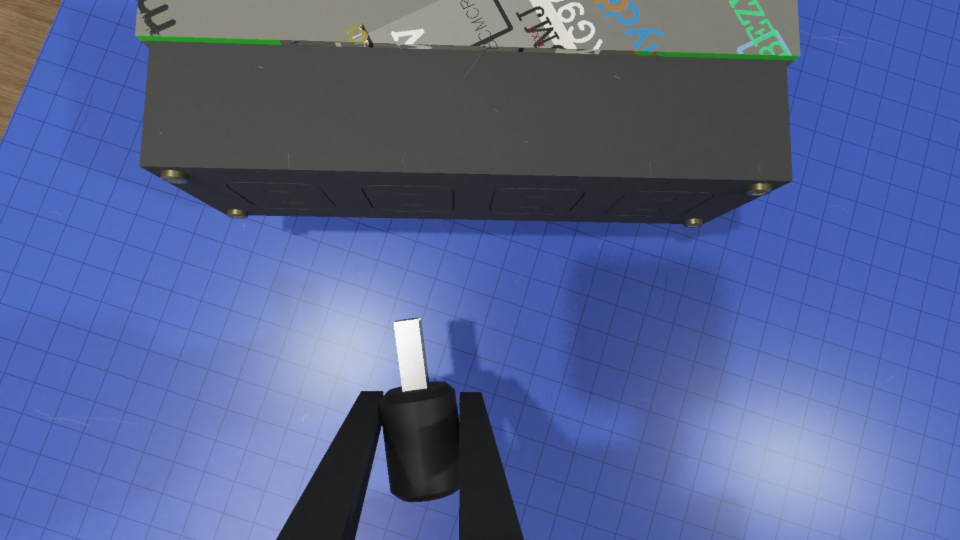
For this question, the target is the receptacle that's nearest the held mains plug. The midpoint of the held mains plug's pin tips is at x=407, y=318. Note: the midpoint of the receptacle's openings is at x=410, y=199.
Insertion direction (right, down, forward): [0.01, -0.99, 0.12]
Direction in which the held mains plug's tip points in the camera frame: [-0.13, -0.99, 0.06]
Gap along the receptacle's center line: 32.8 mm
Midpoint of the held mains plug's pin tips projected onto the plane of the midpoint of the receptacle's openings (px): x=410, y=199
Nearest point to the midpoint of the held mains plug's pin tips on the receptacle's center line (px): x=407, y=318
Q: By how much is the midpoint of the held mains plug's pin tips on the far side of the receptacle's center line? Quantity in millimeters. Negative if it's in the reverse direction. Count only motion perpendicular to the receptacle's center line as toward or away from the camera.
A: +0.1
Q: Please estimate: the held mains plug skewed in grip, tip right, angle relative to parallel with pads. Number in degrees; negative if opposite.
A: -9
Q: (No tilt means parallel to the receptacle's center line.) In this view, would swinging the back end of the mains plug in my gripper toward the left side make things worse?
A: No
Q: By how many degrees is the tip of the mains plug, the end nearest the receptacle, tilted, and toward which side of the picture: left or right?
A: 9° to the left
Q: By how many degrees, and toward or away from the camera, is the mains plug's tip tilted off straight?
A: 3 degrees, toward the camera.
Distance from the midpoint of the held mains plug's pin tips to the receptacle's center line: 0.1 mm
